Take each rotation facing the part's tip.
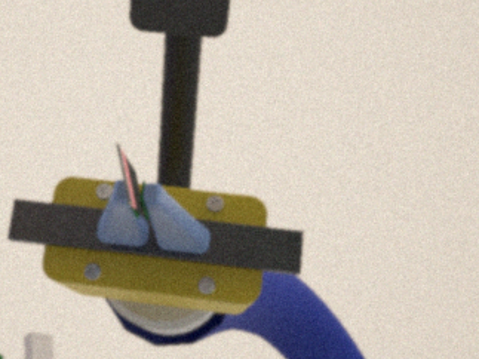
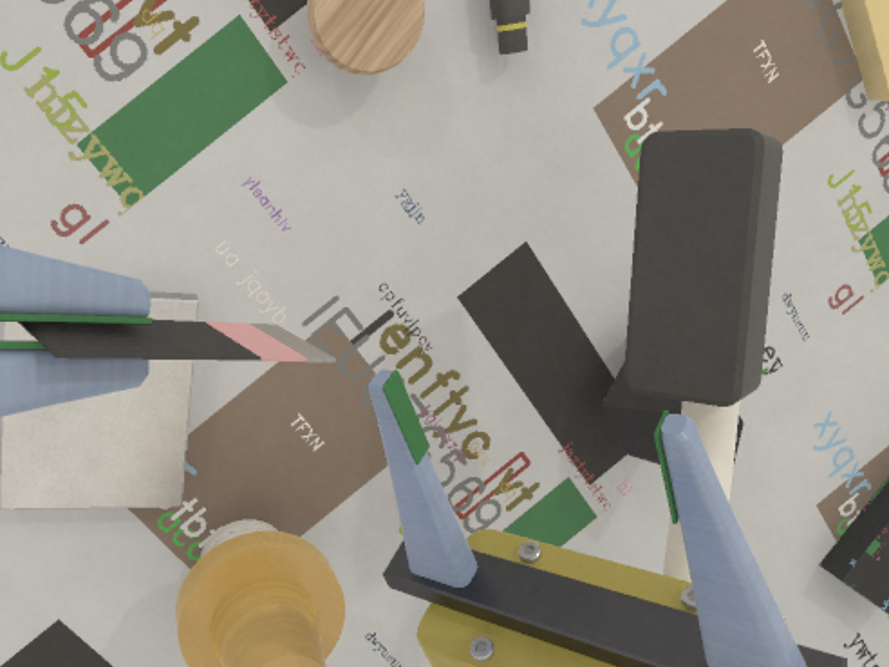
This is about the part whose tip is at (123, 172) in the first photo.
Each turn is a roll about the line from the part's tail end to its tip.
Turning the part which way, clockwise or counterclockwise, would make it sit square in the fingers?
clockwise

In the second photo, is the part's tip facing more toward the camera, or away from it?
away

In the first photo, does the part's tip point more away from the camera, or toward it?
toward
